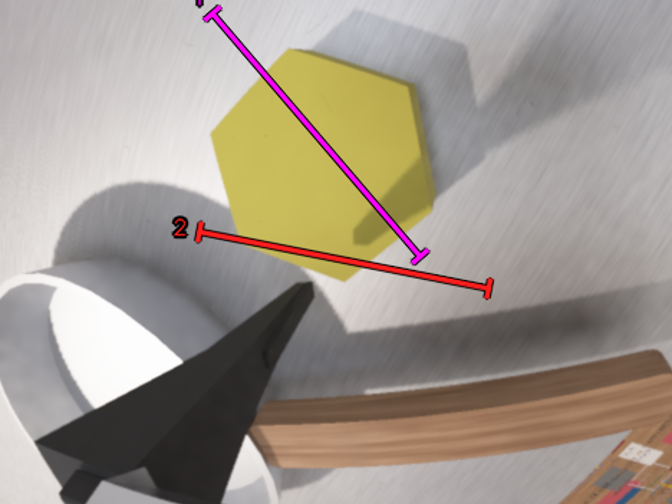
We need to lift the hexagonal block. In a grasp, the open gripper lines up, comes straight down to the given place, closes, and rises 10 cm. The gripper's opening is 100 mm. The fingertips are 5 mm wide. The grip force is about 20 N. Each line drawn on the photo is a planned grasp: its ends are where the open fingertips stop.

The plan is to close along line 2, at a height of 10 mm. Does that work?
No
